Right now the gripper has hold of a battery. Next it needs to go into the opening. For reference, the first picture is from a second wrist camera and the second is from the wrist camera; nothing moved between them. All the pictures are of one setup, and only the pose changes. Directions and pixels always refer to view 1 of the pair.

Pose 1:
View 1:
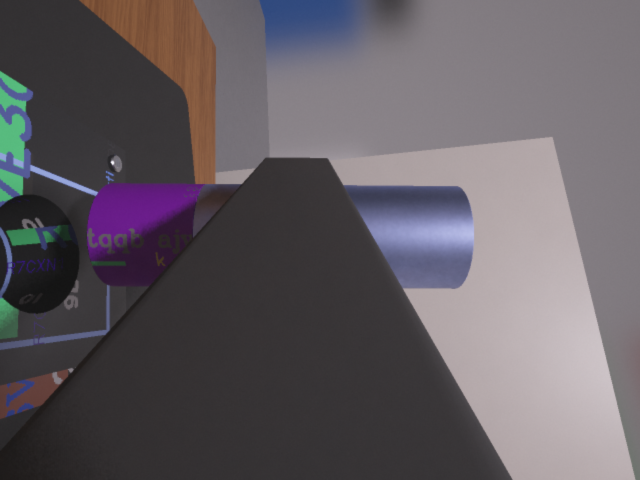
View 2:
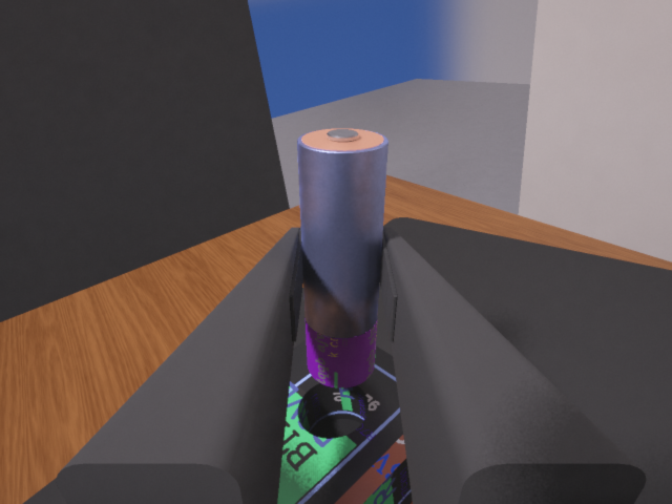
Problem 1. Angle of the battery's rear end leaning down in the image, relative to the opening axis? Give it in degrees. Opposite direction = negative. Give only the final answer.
+6
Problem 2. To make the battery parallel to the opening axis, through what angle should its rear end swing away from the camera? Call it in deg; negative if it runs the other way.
-5
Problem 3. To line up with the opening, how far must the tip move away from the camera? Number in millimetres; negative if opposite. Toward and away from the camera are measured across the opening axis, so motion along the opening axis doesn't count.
-9.3

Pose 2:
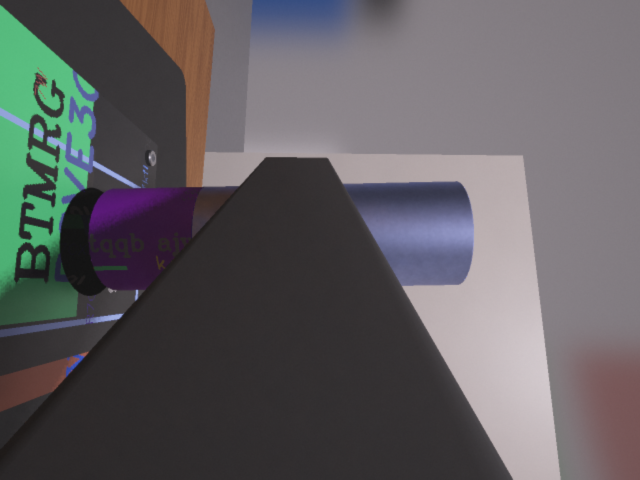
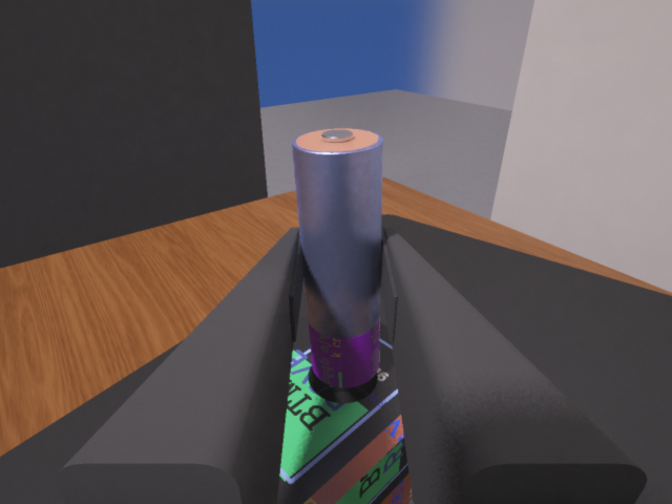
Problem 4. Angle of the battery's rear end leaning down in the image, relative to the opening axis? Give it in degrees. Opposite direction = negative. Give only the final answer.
-2
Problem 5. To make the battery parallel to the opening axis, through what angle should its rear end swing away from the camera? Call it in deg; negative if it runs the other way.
+1
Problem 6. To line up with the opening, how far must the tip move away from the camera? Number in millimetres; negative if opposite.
-1.9

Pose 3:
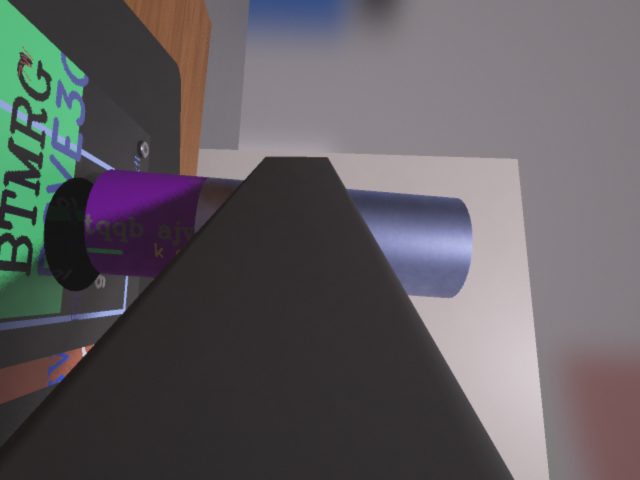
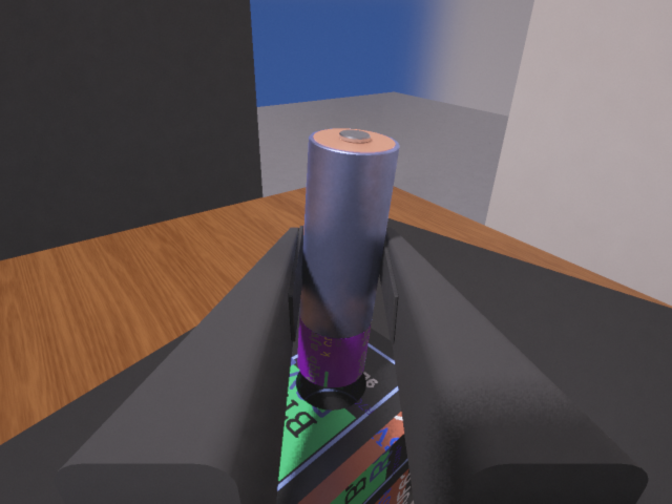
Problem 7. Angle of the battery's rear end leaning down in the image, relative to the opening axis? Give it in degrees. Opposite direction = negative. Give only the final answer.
+3
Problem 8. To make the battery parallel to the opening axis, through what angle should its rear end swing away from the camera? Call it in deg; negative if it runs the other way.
-2
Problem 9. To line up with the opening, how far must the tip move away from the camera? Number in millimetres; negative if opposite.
-3.0

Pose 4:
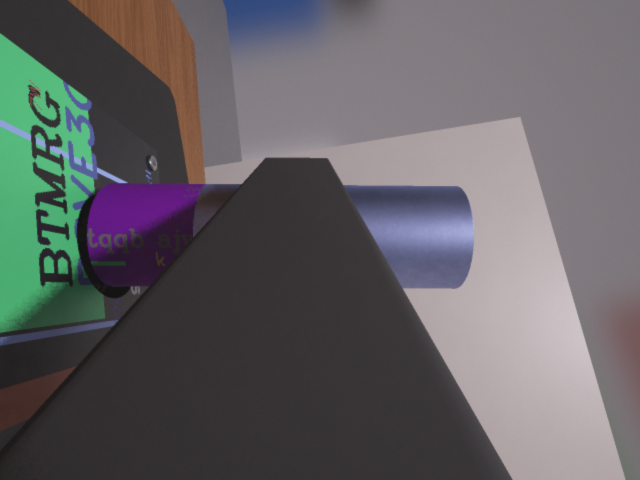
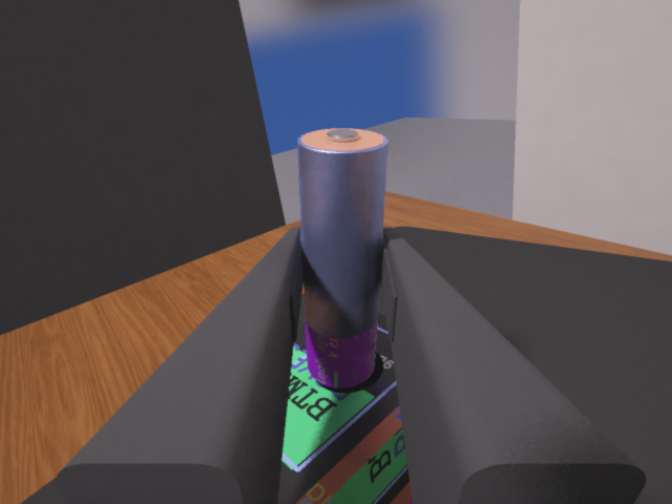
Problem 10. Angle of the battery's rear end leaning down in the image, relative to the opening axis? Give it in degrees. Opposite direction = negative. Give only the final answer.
+9
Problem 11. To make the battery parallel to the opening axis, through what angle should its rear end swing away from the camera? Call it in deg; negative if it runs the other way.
-1
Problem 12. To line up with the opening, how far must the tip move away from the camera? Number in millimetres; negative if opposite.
+0.8

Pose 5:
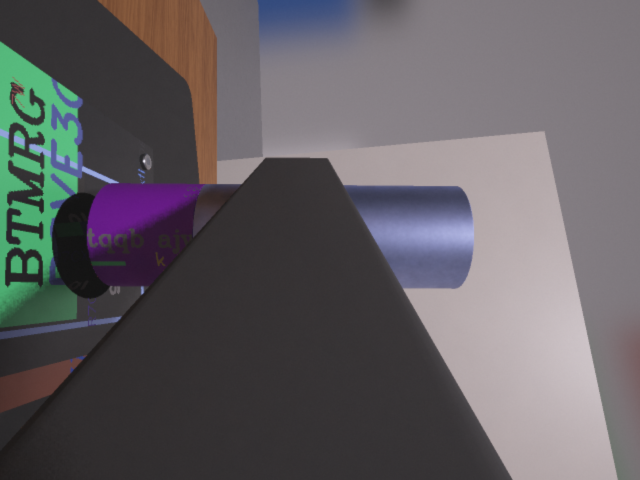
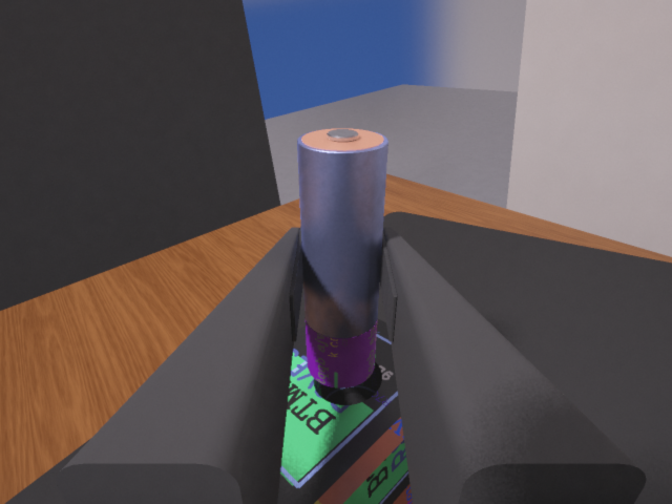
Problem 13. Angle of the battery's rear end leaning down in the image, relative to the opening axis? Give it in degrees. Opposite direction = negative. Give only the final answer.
+5
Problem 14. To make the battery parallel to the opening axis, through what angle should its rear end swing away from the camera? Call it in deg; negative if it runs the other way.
-4
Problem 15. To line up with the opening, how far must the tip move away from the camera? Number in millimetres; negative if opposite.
+0.2

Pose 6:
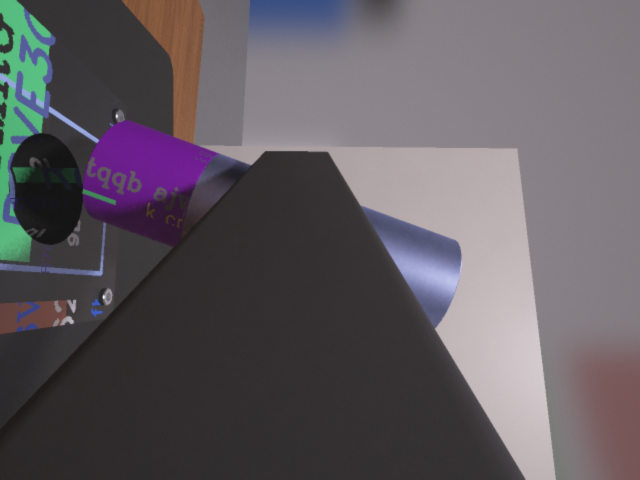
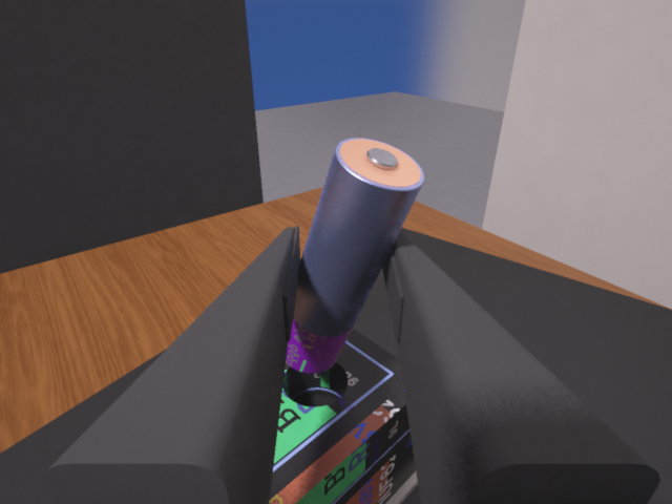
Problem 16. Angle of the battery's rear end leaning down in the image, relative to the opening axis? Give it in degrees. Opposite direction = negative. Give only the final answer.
+19
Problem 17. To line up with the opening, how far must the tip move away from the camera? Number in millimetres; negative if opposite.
-2.1
